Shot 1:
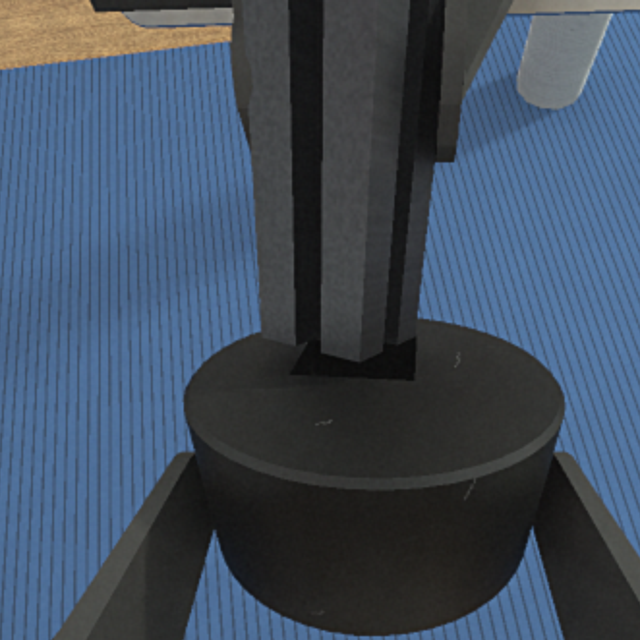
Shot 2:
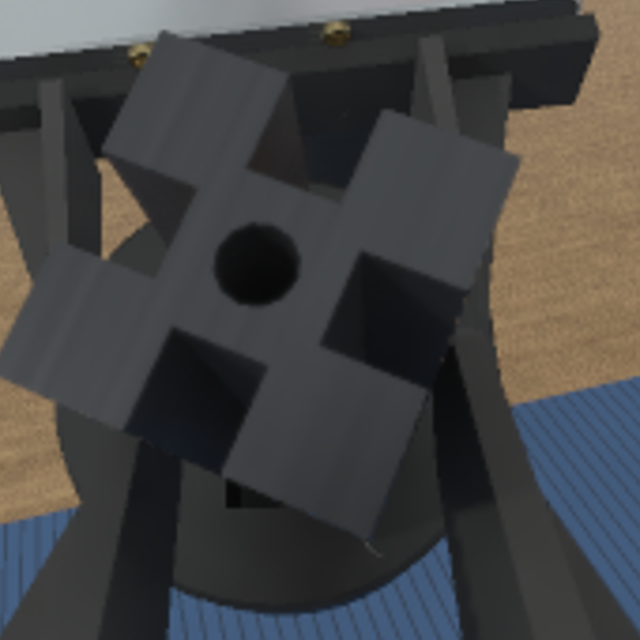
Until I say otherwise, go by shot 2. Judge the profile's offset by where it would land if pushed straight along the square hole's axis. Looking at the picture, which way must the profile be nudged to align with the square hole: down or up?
Up

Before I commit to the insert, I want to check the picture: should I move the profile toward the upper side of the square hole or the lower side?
Move it toward the upper side in the picture.

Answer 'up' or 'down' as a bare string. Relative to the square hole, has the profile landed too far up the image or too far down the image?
down

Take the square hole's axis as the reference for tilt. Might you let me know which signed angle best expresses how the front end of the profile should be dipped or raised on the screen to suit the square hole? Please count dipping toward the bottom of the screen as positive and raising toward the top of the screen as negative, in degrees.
+5.2°

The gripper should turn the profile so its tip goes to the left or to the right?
So the tip goes to the left.

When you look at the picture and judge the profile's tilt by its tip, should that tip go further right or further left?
The tip should go further left.

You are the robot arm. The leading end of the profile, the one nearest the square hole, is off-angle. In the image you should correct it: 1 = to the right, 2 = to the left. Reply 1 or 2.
2

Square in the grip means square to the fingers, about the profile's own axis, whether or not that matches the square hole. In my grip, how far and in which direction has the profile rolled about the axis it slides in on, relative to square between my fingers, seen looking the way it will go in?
24.9° clockwise

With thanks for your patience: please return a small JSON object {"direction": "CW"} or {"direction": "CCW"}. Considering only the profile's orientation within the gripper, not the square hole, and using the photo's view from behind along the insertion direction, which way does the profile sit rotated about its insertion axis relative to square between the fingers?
{"direction": "CW"}

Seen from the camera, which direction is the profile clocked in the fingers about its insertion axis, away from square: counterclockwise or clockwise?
clockwise

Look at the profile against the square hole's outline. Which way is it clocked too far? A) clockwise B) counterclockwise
A

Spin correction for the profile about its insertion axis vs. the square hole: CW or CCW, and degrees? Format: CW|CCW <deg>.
CCW 25.2

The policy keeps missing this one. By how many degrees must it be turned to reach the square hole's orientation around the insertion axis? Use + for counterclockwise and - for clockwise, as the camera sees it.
25.2°

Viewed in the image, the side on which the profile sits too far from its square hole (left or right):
Right

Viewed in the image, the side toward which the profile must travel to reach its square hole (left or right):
Left

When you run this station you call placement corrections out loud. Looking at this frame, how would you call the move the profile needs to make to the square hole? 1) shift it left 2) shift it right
1
